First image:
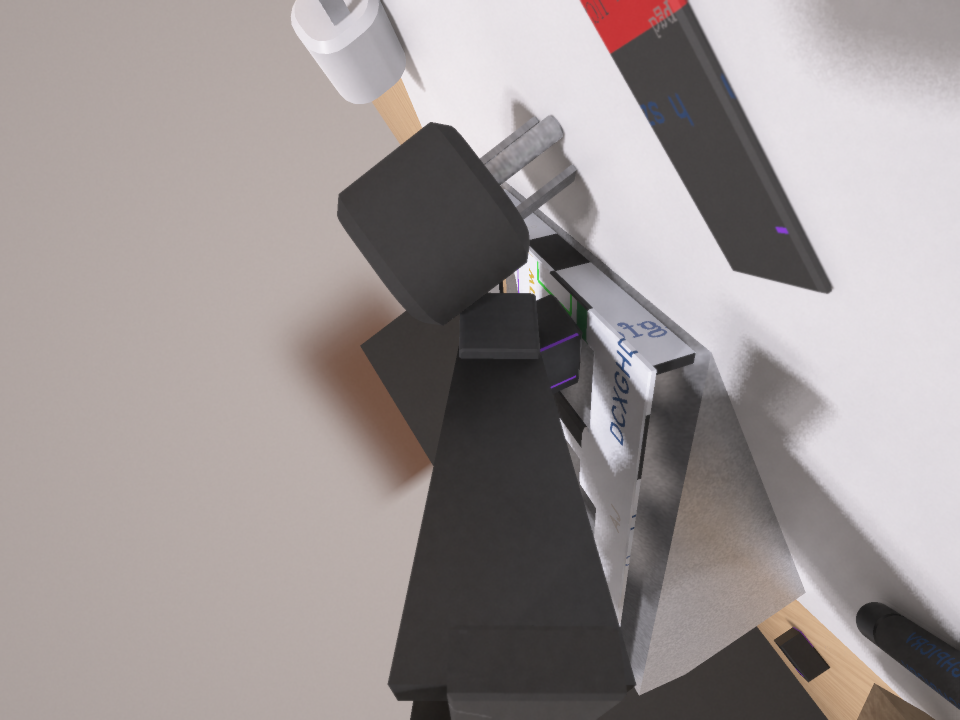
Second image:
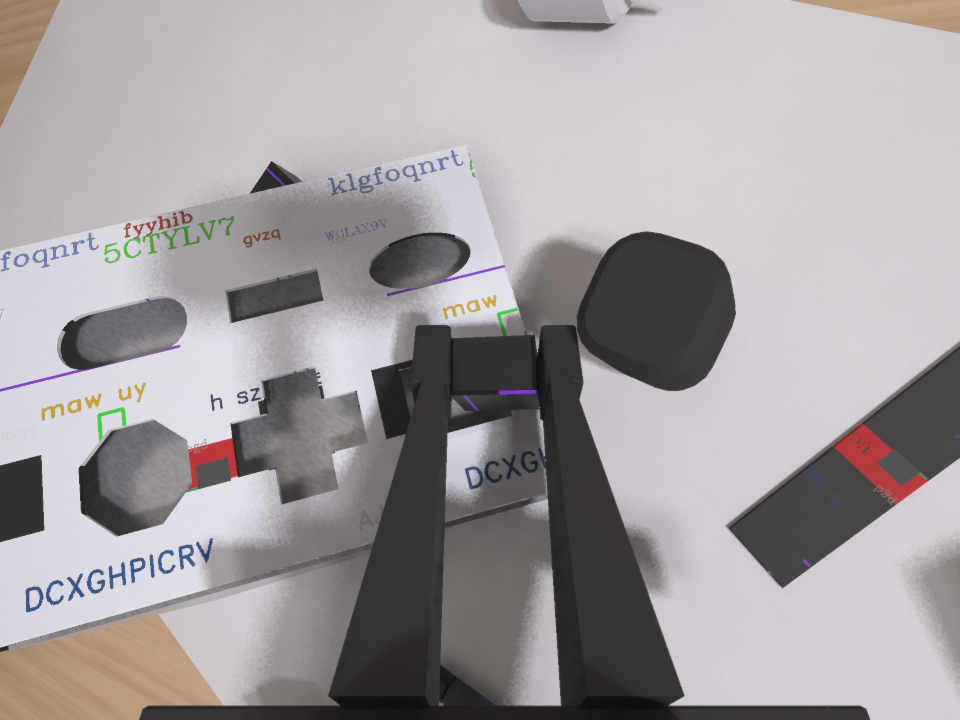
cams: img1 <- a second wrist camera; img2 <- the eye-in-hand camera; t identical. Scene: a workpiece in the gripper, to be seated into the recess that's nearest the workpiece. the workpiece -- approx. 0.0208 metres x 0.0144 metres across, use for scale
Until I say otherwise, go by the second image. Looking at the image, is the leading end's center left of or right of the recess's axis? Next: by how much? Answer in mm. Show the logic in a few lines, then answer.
Leading end at (502, 385), recess at (455, 391)
Gap along the axis ≈ 1.8 mm
Pushed straight in, it lands at (501, 387)
Its miss has a component of 46.8 px right
Scale that way ≈ 3.5 px/mm
Offset = 46.8 / 3.5 = 13.4 mm
Answer: 13.4 mm right

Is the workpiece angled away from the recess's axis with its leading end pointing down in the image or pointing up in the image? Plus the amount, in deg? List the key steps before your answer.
Leading end at (502, 385)
20 mm back along its center line: (494, 370)
If it were straight, that would be at (504, 364)
The difference has a component of 5.3 px down in the image
At about 3.83 px/mm, that's 5.3 / 3.83 = 1.4 mm
Its tail end leans asin(1.4 / 20) = 4° that way, so its leading end points up in the image
Answer: 4° up

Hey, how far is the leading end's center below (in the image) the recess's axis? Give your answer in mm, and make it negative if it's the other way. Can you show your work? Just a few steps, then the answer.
Leading end at (502, 385), recess at (455, 391)
Gap along the axis ≈ 1.8 mm
Pushed straight in, it lands at (501, 387)
Its miss has a component of 4.7 px up in the image
Scale that way ≈ 3.39 px/mm
Offset = 4.7 / 3.39 = 1.4 mm
Answer: -1.4

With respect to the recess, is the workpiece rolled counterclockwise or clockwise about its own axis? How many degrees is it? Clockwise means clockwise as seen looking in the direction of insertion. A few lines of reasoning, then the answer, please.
Across its leading end, its midline runs from (469, 386) to (535, 384)
Matched to the recess, that would run from (470, 395) to (534, 375)
So it's rolled about 15° clockwise
Answer: 15° clockwise

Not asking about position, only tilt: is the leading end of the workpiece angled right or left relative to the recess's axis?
Right

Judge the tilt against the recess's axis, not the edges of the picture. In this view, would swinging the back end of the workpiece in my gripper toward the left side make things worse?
Yes
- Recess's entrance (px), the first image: (569, 372)
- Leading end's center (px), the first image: (568, 338)
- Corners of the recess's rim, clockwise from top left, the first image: (552, 309), (591, 352), (586, 434), (552, 387)
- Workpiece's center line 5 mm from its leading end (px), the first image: (550, 345)
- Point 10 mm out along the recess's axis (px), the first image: (536, 382)
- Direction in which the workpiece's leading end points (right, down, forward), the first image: [0.90, -0.39, 0.17]
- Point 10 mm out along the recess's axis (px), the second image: (453, 382)
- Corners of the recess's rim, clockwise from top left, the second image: (398, 369), (492, 345), (512, 415), (415, 441)
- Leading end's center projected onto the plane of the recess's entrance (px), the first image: (574, 336)
